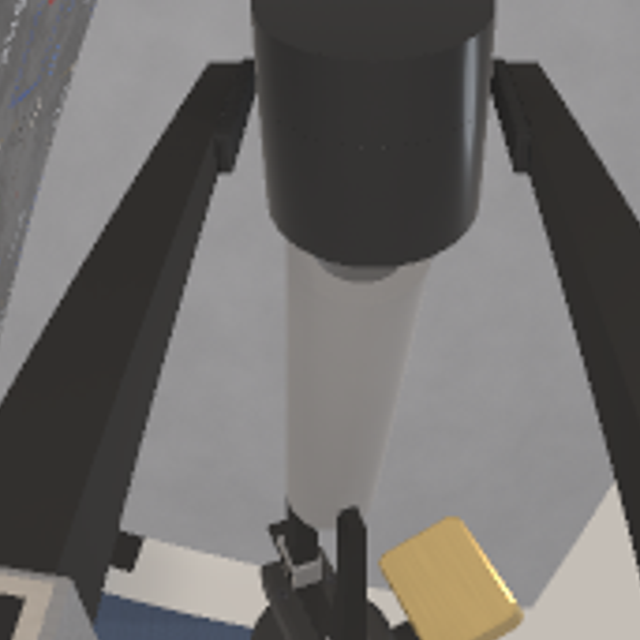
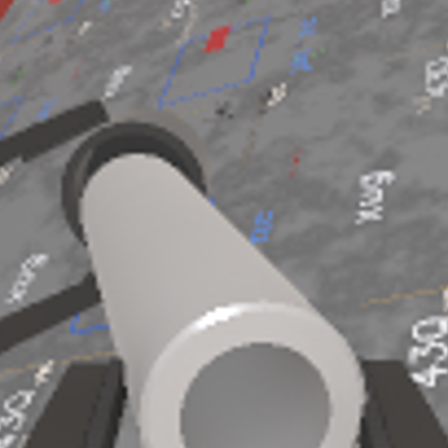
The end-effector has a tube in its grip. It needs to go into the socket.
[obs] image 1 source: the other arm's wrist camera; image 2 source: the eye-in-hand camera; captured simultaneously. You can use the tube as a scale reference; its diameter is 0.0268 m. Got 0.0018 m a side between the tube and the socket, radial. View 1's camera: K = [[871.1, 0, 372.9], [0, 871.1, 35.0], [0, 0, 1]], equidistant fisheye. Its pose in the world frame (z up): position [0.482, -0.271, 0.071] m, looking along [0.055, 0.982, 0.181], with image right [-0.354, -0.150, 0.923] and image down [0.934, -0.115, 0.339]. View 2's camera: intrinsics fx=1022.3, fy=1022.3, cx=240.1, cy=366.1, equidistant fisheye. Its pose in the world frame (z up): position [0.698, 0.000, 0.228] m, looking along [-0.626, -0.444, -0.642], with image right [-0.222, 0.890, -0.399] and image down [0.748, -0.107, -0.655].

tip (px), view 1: (359, 242)
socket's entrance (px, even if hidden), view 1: (373, 193)
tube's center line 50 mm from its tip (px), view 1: (344, 370)
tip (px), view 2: (137, 210)
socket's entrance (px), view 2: (132, 194)
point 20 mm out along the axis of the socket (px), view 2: (124, 209)
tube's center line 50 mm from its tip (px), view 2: (164, 257)
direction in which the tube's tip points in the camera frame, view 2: [-0.20, -0.32, 0.92]
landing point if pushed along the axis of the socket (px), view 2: (142, 200)
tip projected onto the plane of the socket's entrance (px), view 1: (359, 188)
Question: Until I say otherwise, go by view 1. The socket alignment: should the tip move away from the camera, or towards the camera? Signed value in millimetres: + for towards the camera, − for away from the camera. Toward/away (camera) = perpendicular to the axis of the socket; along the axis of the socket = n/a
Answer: 1.4
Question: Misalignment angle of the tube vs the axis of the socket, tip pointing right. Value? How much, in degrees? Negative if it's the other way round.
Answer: 4.5
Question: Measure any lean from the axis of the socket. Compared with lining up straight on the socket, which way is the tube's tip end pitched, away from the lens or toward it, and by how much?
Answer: Toward the lens, 10.3°
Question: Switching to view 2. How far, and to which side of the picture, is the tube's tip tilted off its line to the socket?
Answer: 11.3° to the left
